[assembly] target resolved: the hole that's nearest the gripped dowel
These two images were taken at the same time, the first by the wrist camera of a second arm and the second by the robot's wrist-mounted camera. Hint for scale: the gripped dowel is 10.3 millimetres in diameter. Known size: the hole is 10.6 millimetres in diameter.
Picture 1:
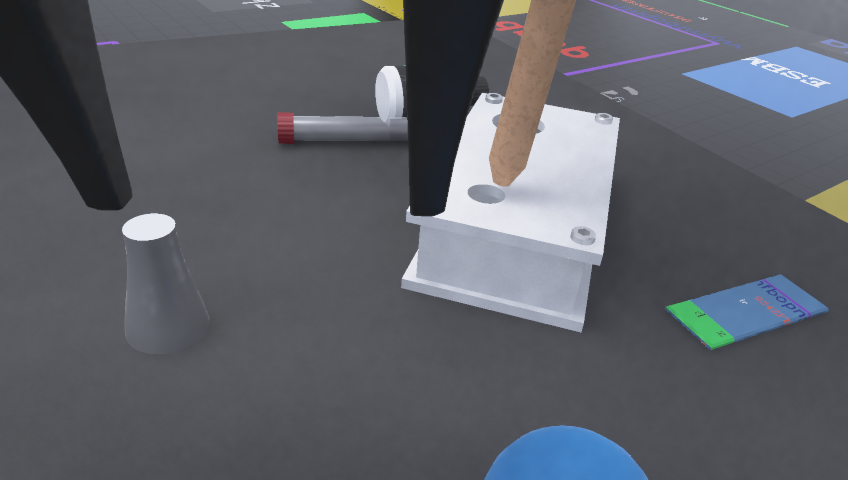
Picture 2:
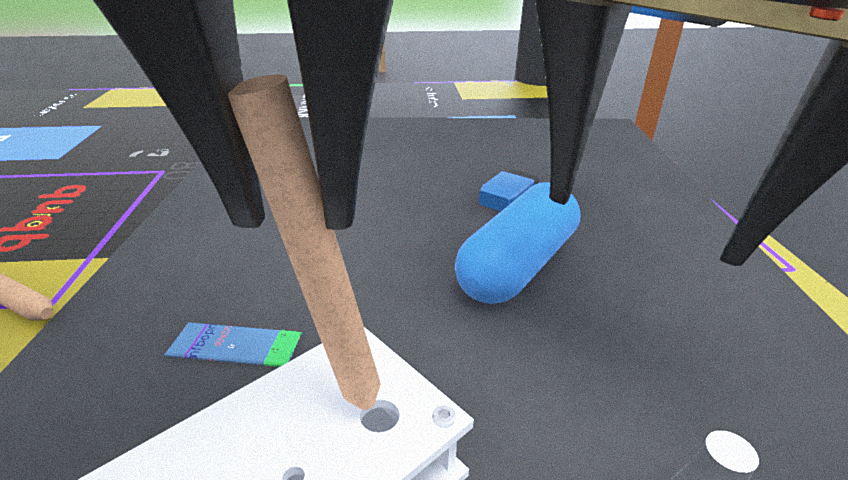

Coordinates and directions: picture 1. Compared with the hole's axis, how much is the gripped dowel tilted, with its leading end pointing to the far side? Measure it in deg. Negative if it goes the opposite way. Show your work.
If it were straight, the gripped dowel would be seen about 62° from end-on
It's seen about 69° from end-on
Its back end leans 69 - 62 = 7° to the far side, so its leading end points to the near side
Answer: -7
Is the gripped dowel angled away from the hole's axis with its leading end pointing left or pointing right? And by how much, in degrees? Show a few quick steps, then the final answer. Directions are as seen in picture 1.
Leading end at [501, 182]
30 mm back along its center line: [531, 75]
If it were straight, that would be at [518, 77]
The difference has a component of 13.5 px right
At about 4.02 px/mm, that's 13.5 / 4.02 = 3.4 mm
Its back end leans asin(3.4 / 30) = 7° that way, so its leading end points left
Answer: Left, 7°
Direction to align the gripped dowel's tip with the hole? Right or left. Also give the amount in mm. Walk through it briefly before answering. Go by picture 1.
Leading end at [501, 182], hole at [486, 193]
Gap along the axis ≈ 3.4 mm
Pushed straight in, it lands at [499, 193]
Its miss has a component of 13.1 px right
Scale that way ≈ 3.63 px/mm
Offset = 13.1 / 3.63 = 3.6 mm
Answer: Left, 3.6 mm
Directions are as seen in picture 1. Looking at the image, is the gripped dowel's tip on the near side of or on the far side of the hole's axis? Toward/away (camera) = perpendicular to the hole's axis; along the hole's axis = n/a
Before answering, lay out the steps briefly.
Picture 1: leading end at [501, 182], hole at [486, 193]
Picture 2: leading end at [366, 402], hole at [379, 415]
Let g be the gap along the axis, d the offset away from picture 1's camera, and s the offset to the right in picture 1
s ≈ 3.6 mm
In picture 1 it looks 3.5 mm out along the axis: 0.87 g + 0.49 d - 0.01 s = 3.5
In picture 2 it looks 3.6 mm out along the axis: 0.62 g - 0.53 d + 0.58 s = 3.6
Solving: g = 3.4 mm, d = 1.1 mm
Answer: Far side
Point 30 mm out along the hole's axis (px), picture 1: [501, 90]
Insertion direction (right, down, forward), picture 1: [-0.08, 0.83, 0.56]
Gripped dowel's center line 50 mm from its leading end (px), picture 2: [313, 247]
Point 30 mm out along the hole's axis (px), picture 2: [374, 331]
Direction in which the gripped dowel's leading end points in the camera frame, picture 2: [0.16, 0.81, 0.56]
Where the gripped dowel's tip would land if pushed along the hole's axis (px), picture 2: [367, 411]
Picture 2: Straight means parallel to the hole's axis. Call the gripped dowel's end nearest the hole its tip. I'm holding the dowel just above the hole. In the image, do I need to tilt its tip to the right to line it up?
No
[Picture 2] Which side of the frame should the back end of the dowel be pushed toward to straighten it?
Right
